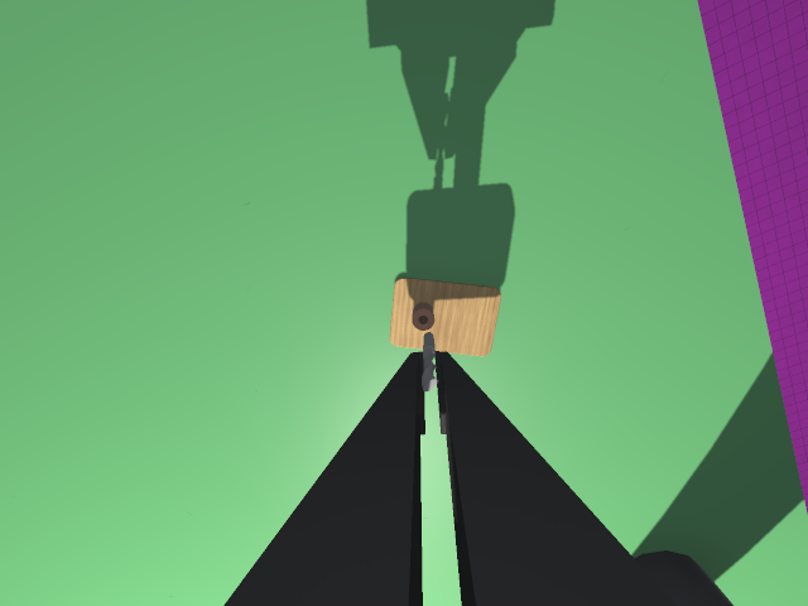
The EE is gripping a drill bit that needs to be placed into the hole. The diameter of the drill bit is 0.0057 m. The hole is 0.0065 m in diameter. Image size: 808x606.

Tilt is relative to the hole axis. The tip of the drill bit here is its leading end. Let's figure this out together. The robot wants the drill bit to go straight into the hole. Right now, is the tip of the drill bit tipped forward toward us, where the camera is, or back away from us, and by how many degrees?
Back away from us, 8 degrees.
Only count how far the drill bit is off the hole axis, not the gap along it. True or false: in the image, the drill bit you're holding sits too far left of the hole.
False
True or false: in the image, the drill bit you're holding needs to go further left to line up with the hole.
True
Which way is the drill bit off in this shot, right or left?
It's off to the right.
